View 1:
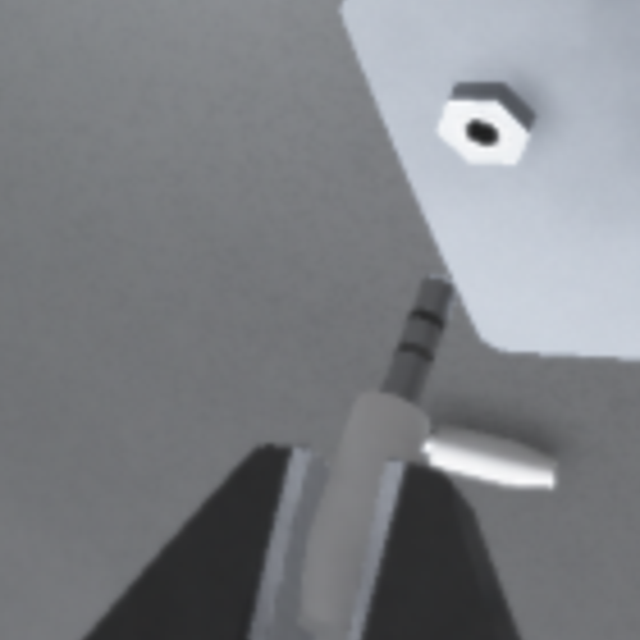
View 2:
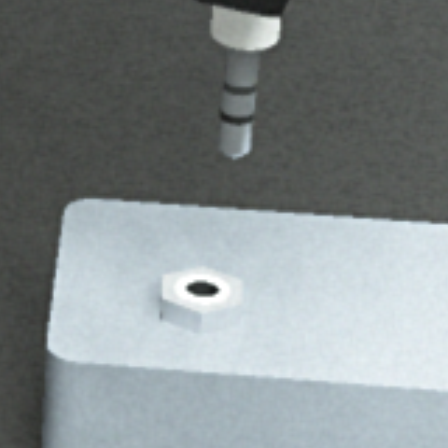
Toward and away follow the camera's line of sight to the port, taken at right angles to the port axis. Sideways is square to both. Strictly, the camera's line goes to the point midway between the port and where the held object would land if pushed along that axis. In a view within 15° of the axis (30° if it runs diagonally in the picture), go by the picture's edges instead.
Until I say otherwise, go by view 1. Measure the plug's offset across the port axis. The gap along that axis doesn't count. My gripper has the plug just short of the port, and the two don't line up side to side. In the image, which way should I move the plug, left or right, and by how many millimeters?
Left, 1 mm
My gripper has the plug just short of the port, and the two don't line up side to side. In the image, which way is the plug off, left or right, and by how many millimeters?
Right, 1 mm
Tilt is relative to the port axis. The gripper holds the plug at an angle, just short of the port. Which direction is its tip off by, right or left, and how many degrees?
Right, 2 degrees
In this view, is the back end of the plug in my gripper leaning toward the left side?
Yes
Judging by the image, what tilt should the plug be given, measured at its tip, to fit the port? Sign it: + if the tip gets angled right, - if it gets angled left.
-2°
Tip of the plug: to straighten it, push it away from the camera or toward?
Away
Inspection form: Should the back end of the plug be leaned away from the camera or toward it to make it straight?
The back end should be leaned 2° toward the camera.
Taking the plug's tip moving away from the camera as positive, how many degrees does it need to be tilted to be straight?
2°
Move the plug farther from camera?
No
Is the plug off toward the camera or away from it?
away
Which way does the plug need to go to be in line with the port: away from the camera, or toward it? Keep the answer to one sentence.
It needs to go toward the camera.
